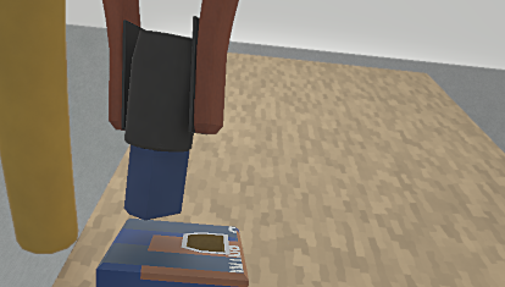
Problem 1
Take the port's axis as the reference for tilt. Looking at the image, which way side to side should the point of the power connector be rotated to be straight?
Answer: Right
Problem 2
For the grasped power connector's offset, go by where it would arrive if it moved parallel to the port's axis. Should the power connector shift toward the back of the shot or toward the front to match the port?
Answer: Toward the front
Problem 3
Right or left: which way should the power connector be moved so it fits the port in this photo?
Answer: right
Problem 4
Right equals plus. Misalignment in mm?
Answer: -14.4 mm
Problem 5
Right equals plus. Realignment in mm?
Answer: 14.4 mm
